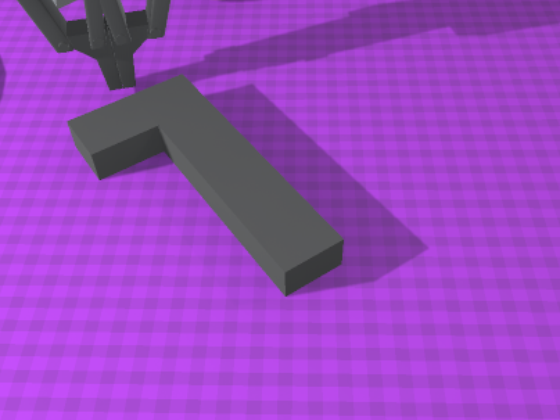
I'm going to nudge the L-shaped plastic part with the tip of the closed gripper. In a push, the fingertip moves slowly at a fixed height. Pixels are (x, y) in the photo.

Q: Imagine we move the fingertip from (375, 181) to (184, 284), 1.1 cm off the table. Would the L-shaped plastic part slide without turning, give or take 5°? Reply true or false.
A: false
